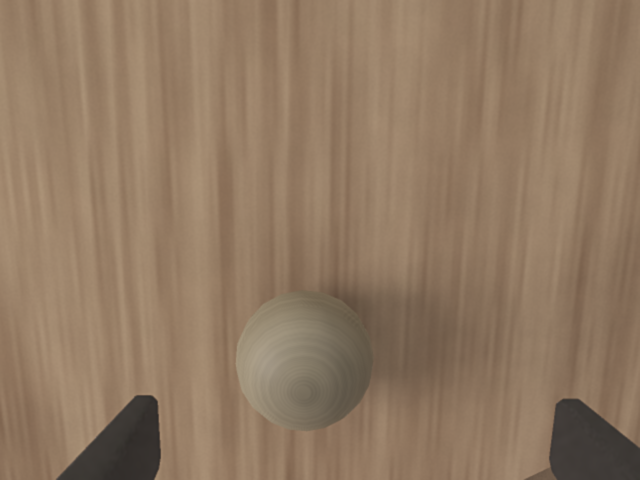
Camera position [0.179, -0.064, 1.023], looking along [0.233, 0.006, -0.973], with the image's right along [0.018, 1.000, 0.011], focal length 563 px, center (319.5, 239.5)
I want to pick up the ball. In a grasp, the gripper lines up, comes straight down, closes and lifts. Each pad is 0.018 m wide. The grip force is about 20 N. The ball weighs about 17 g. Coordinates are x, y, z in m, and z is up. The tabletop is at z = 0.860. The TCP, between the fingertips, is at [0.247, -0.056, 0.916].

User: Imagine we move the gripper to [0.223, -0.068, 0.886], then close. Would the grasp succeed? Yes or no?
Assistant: No
